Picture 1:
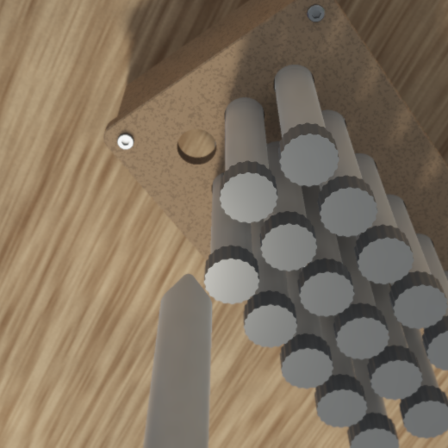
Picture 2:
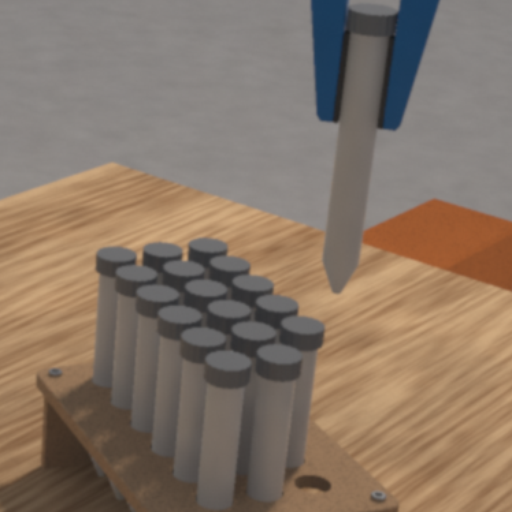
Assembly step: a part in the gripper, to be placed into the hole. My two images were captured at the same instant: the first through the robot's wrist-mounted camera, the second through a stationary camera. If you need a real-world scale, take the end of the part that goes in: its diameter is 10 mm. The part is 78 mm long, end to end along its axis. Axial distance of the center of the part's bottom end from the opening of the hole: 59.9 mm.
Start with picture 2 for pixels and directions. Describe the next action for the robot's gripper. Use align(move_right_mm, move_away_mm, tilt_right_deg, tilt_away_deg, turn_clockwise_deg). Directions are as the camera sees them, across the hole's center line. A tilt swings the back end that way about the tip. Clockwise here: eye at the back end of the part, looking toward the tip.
align(0.2, -0.1, 0, 0, 0)
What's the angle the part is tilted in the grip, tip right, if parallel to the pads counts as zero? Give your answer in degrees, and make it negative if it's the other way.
0.0
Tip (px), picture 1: [188, 278]
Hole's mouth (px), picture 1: [196, 147]
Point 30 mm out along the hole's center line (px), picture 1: [192, 203]
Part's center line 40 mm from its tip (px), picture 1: [177, 427]
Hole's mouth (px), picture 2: [312, 484]
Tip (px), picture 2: [336, 292]
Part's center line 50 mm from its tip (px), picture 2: [359, 115]
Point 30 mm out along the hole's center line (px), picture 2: [324, 390]
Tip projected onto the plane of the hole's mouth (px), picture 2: [312, 483]
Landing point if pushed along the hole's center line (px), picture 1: [197, 147]
